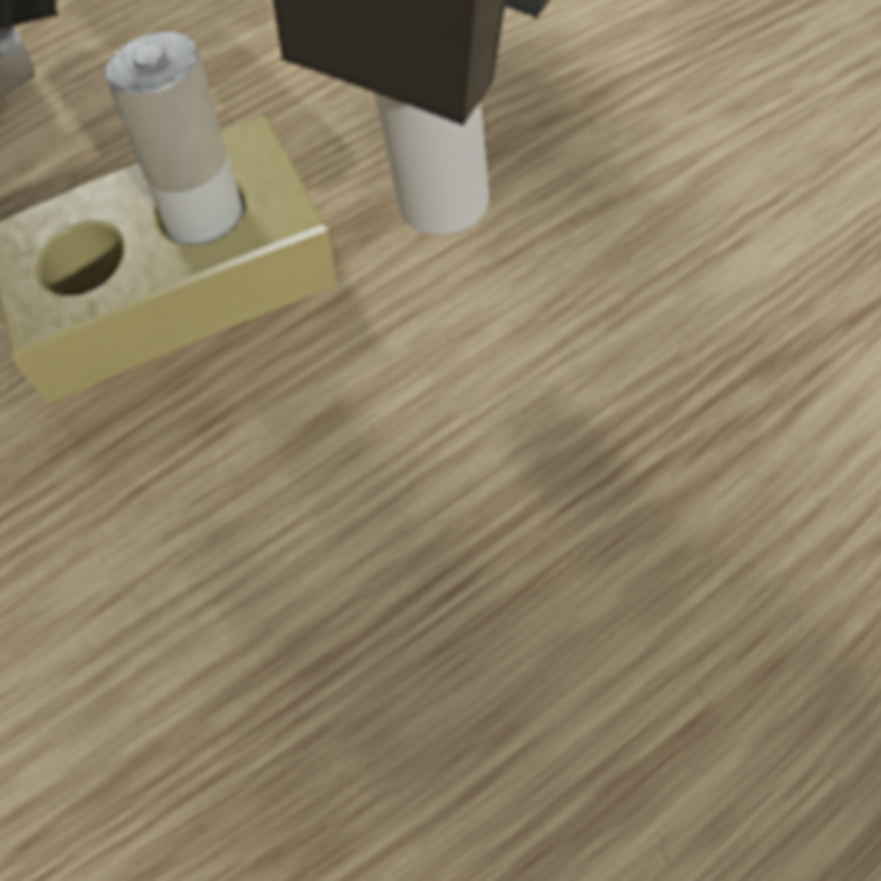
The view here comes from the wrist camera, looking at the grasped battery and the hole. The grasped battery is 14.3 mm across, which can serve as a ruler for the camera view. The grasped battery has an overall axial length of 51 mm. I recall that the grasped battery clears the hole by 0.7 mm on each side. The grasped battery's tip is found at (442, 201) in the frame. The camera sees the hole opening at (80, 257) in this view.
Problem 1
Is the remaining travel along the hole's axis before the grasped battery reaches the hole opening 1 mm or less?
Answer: No
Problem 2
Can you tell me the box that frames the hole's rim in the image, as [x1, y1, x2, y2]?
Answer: [39, 223, 121, 293]
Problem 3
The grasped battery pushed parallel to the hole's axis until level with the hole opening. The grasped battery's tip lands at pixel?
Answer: (443, 244)
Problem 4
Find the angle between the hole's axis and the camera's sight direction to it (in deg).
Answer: 43.9°
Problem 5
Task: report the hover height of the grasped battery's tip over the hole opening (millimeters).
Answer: 10.7 mm
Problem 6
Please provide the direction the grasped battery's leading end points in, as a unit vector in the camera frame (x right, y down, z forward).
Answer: [0.16, 0.45, 0.88]
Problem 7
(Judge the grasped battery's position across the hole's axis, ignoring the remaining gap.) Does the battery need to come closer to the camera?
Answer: No.
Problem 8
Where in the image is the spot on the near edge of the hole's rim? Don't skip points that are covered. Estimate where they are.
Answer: (84, 291)
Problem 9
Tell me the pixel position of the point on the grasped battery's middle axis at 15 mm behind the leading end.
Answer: (432, 130)
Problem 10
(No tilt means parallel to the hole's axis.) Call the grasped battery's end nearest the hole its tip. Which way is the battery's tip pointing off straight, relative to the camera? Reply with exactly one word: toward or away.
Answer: toward
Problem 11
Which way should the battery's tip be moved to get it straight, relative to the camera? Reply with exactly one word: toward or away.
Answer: away
